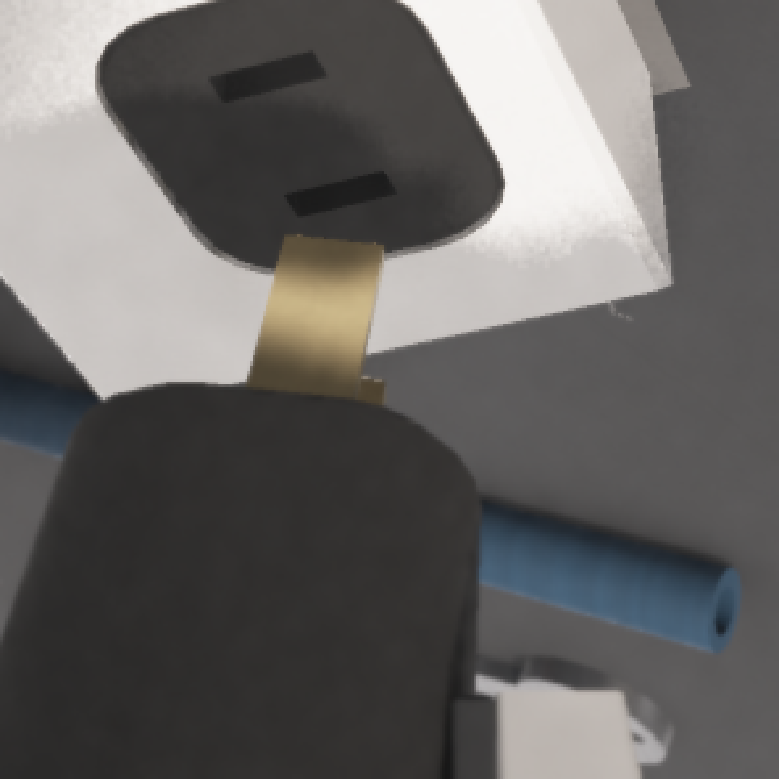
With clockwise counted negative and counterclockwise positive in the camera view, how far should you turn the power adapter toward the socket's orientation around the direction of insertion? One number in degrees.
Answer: +20.3°

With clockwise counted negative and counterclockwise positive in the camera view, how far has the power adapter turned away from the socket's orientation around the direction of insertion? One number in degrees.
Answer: -20.3°

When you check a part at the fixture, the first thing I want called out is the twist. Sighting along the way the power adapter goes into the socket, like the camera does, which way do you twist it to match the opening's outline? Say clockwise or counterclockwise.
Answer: counterclockwise

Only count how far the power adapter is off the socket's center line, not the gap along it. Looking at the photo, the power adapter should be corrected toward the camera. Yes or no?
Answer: Yes

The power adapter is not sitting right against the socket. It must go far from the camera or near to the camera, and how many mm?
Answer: Near to the camera, by 4.7 mm.

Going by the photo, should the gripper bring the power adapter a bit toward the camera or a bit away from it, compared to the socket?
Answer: A bit toward the camera, 4.7 mm.

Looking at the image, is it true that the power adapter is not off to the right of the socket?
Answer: No

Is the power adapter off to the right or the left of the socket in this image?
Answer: The right

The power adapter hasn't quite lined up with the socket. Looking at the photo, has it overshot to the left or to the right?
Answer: It has overshot to the right.

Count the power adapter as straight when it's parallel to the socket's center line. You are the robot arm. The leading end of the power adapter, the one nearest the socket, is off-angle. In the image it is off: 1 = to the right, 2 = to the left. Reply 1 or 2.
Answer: 1

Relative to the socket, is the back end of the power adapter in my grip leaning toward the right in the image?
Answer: No

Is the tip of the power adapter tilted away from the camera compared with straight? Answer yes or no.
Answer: yes
